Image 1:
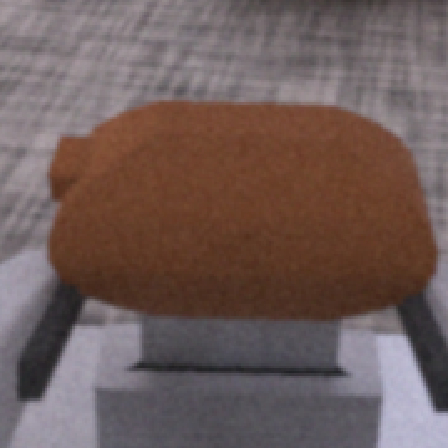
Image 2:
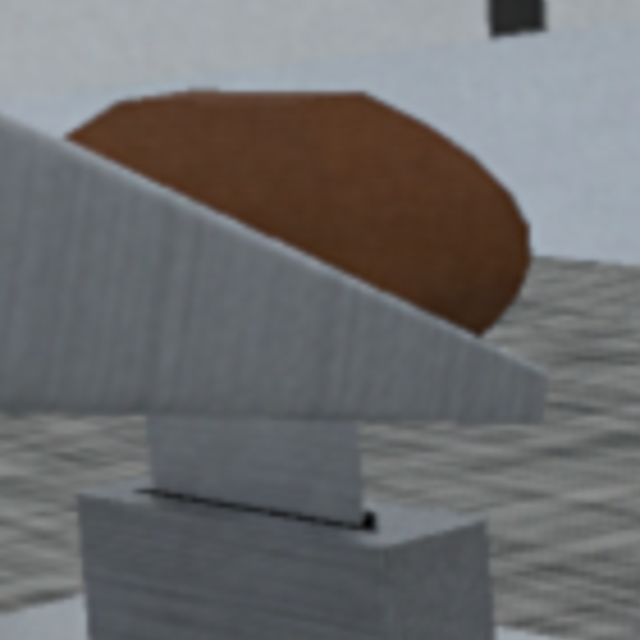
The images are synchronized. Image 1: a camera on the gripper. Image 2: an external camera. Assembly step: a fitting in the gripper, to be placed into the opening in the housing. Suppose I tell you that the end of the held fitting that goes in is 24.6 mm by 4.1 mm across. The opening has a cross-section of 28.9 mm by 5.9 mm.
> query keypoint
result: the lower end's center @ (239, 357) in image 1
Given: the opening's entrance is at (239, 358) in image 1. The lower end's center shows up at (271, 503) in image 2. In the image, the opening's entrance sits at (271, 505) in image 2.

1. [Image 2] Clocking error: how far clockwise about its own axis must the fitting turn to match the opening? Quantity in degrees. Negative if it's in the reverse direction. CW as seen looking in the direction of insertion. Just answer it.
0
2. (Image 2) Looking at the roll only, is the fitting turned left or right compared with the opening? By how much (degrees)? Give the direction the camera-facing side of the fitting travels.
0 degrees
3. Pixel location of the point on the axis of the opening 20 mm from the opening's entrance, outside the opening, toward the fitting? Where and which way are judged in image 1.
(243, 226)
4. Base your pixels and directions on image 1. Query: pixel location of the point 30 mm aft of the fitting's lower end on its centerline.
(245, 151)
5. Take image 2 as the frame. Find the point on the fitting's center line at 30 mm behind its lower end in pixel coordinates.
(242, 147)
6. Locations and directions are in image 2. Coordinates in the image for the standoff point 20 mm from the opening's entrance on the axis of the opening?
(252, 267)
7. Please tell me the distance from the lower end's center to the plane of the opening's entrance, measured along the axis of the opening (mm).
0 mm
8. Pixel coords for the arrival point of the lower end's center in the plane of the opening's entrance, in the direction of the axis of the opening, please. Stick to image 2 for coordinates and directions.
(271, 505)
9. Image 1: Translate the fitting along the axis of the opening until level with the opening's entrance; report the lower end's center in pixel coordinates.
(239, 358)
